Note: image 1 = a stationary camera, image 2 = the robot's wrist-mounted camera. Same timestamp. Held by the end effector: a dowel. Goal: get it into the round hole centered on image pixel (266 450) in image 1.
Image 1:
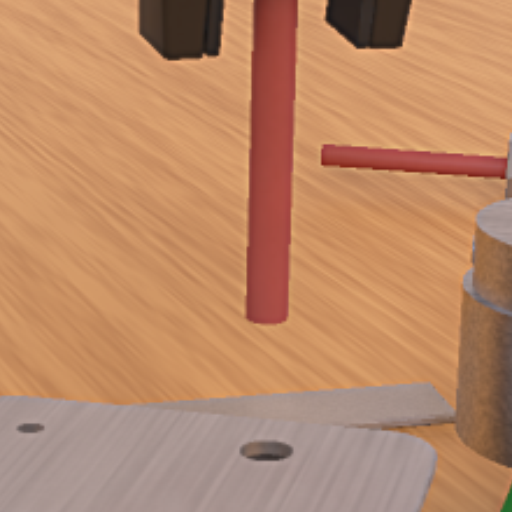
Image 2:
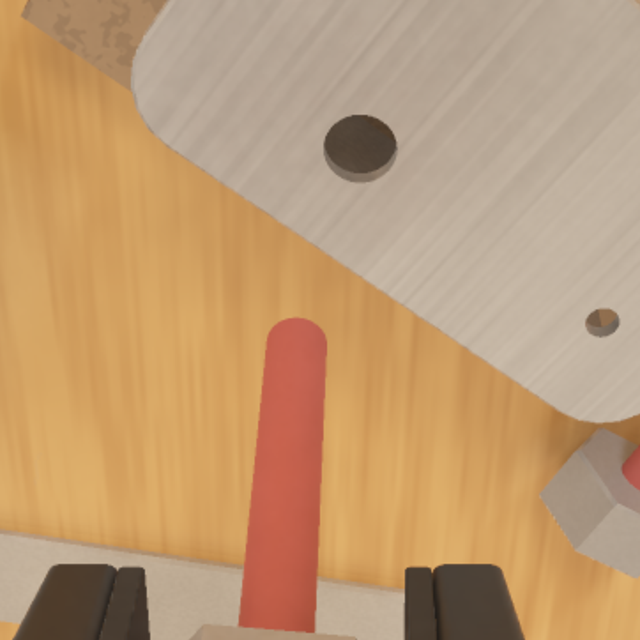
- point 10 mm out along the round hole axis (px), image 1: [267, 383]
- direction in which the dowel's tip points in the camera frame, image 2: [0.00, -0.61, 0.79]
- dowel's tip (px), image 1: [266, 317]
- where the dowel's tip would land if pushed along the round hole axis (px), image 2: [302, 268]
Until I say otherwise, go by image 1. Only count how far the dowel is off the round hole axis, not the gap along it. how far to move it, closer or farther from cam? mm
closer, 15 mm
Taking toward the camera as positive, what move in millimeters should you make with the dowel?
15 mm
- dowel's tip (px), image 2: [296, 343]
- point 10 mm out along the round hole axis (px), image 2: [359, 196]
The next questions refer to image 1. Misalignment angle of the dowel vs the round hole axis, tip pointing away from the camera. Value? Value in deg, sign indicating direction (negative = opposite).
1.4
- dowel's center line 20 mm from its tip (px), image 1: [270, 184]
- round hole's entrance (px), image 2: [360, 149]
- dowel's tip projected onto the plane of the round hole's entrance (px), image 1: [265, 410]
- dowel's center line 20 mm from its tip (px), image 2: [288, 462]
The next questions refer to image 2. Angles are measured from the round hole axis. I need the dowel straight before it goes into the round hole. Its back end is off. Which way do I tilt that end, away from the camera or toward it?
Away from the camera.
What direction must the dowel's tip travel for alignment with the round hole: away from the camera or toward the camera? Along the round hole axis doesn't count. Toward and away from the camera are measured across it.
toward
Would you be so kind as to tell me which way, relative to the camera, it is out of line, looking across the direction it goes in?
Away from the camera
